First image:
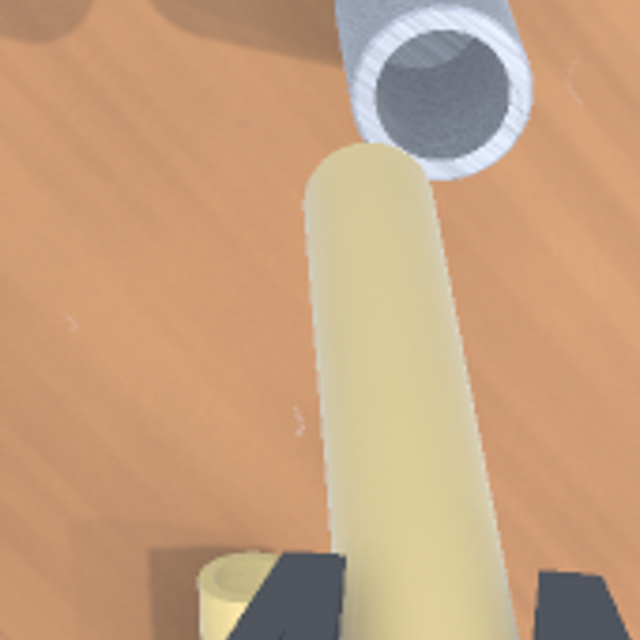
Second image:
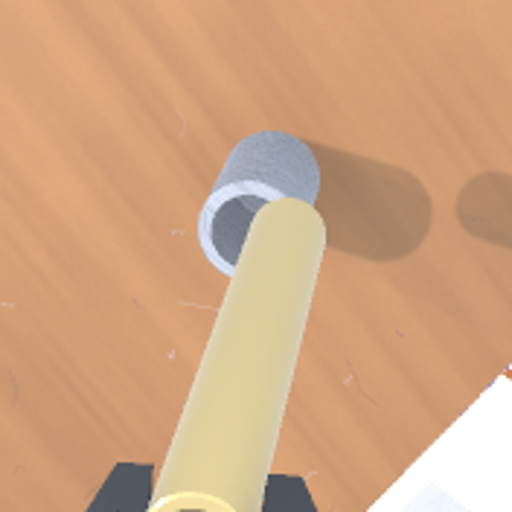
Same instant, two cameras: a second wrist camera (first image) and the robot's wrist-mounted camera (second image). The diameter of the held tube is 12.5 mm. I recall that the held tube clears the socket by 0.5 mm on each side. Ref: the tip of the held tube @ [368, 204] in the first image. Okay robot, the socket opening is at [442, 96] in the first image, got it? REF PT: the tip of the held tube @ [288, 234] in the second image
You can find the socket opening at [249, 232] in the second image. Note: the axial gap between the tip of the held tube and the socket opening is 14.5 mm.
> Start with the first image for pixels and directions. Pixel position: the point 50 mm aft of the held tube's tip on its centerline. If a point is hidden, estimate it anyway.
[399, 431]

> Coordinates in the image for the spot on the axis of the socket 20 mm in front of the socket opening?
[461, 168]

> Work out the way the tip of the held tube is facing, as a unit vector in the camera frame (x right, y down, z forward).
[-0.06, -0.51, 0.86]

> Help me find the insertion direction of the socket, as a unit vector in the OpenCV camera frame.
[-0.07, -0.52, 0.85]

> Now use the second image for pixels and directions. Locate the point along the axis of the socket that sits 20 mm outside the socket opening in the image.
[231, 274]

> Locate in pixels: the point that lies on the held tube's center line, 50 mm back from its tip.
[249, 362]

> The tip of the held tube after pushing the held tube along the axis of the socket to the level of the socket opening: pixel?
[298, 205]

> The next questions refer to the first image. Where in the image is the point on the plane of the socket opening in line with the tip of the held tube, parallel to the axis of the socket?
[359, 150]

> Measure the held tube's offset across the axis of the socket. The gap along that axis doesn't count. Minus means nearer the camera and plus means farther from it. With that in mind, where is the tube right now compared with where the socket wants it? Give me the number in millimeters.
+3.6 mm

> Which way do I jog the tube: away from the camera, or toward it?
toward

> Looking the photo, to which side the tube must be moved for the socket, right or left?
Right

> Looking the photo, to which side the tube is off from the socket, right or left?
Left

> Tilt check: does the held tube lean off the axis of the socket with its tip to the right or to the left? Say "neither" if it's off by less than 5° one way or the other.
neither

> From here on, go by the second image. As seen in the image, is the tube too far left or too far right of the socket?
Too far right

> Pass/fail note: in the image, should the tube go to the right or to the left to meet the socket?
To the left
